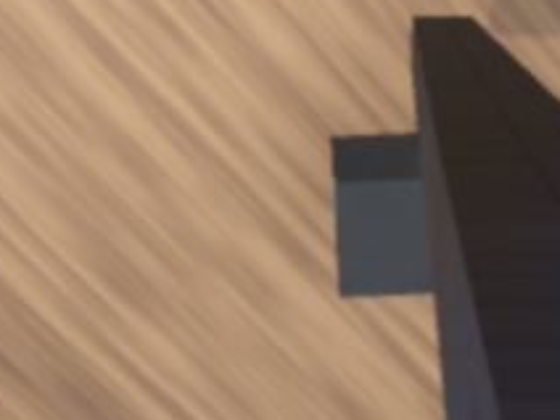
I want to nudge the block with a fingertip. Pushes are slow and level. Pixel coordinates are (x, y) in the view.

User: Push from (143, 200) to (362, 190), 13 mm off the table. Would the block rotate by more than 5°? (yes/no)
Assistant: yes
